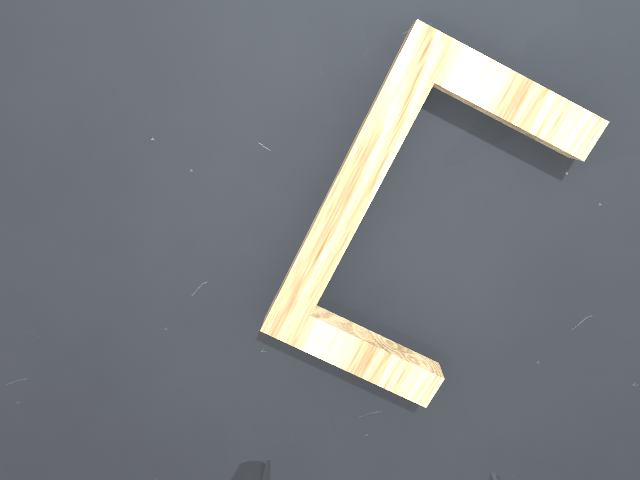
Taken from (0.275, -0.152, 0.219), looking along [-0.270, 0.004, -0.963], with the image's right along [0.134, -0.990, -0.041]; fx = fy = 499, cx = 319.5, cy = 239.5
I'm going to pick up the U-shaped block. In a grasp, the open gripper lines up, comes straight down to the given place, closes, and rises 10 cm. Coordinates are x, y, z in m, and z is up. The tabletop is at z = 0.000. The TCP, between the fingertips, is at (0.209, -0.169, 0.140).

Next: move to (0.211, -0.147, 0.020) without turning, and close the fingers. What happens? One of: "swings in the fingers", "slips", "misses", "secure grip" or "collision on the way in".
misses
